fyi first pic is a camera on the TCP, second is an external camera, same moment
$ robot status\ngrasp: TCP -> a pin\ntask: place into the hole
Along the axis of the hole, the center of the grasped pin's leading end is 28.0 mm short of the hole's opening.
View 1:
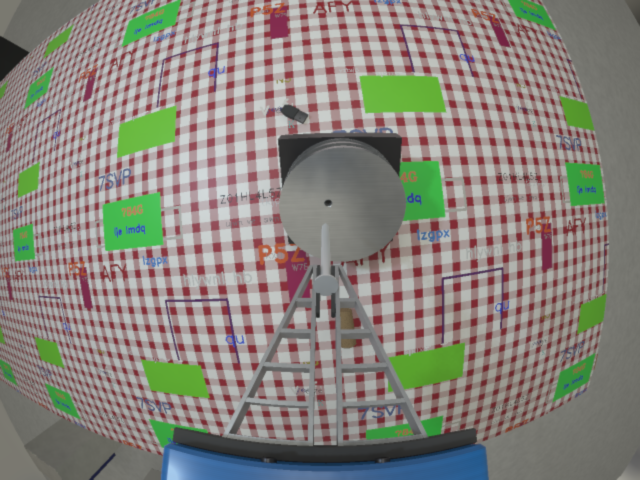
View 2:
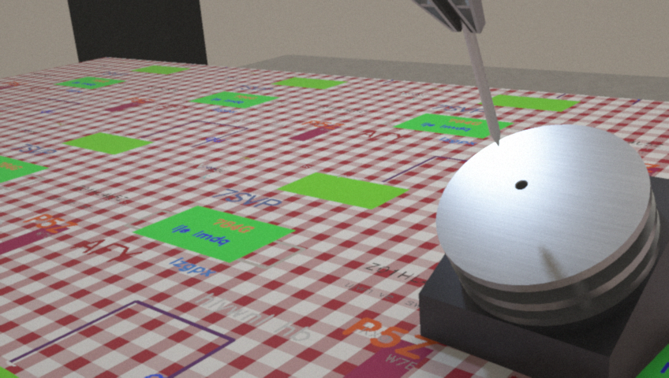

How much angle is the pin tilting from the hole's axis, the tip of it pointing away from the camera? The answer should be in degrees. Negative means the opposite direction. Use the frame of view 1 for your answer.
9
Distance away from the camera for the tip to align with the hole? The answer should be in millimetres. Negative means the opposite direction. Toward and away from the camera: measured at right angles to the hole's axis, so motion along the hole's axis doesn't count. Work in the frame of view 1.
-1.8
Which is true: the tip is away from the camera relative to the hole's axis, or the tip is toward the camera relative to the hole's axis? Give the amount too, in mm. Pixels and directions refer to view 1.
away, 1.8 mm
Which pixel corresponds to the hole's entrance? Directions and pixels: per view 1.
(328, 203)
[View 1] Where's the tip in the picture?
(325, 223)
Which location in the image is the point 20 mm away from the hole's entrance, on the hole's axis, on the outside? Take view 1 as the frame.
(328, 215)
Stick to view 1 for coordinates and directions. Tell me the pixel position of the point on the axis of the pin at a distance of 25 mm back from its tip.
(325, 238)
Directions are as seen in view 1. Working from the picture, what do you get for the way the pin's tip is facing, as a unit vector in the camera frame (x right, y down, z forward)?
[0.00, -0.38, 0.92]
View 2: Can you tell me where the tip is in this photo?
(498, 146)
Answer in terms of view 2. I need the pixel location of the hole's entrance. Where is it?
(521, 184)
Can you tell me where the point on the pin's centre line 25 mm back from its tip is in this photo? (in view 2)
(486, 100)
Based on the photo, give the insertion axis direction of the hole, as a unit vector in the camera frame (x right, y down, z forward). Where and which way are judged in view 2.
[0.42, 0.67, 0.62]
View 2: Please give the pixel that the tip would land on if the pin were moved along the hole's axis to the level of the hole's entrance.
(515, 186)
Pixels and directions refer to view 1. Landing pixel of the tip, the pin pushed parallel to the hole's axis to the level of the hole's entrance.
(325, 205)
